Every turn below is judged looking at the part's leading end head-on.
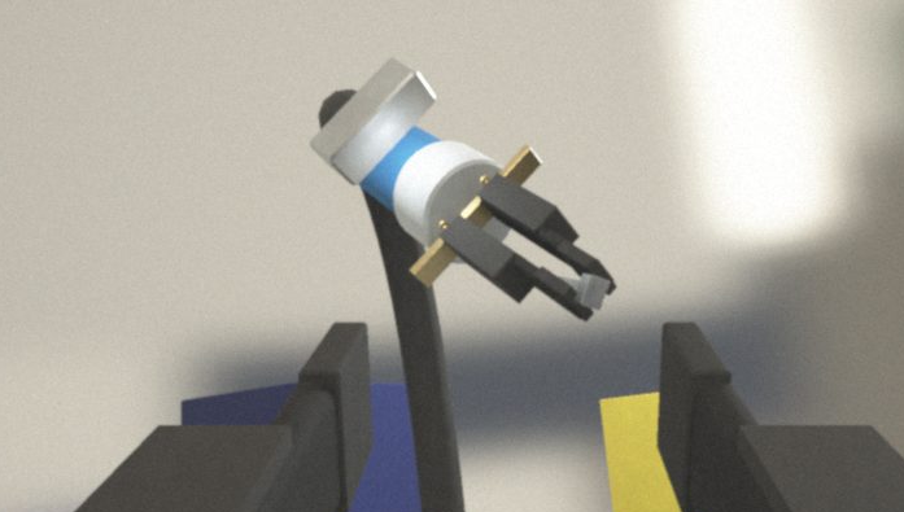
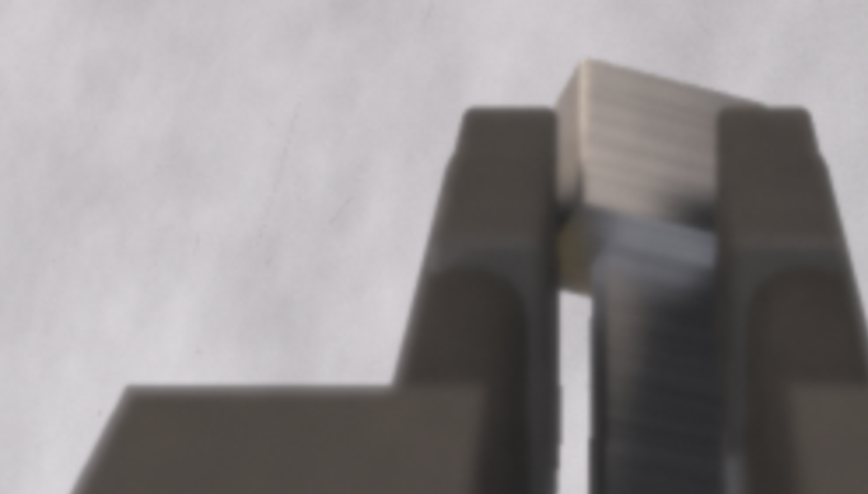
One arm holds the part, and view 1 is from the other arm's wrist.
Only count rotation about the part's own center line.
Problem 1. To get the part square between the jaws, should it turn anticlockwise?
No
